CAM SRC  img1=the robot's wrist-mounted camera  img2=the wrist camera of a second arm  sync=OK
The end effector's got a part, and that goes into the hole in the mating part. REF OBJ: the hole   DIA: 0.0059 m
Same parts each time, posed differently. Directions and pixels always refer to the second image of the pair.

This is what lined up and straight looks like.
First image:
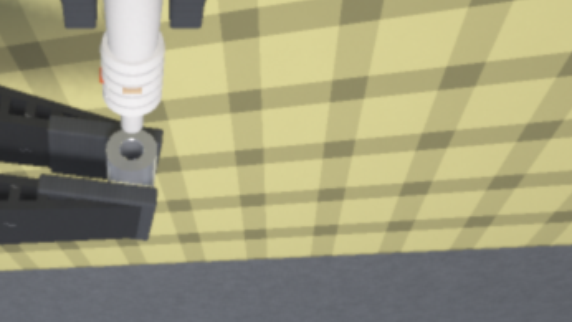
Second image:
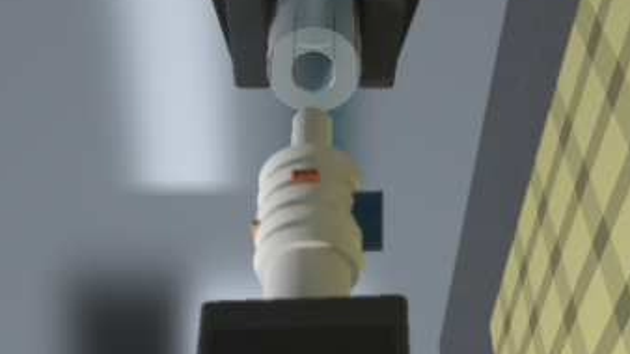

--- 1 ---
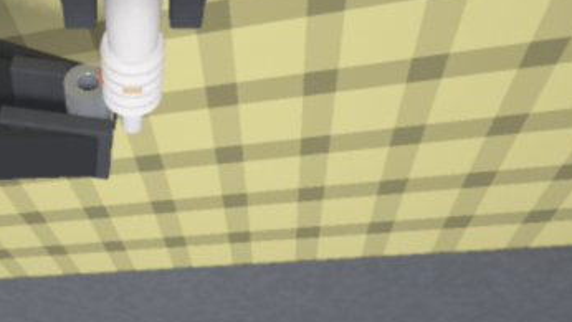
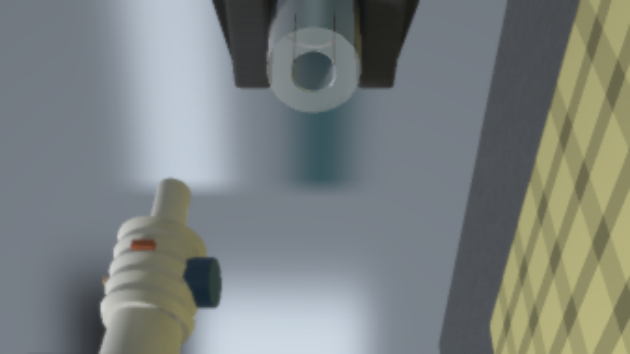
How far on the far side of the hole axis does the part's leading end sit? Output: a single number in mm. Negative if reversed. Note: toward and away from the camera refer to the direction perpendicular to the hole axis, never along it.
16.5

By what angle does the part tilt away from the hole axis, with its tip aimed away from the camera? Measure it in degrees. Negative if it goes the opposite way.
-1

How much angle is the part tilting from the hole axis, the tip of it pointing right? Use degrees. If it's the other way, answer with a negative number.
3

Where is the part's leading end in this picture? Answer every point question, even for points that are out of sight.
(174, 190)
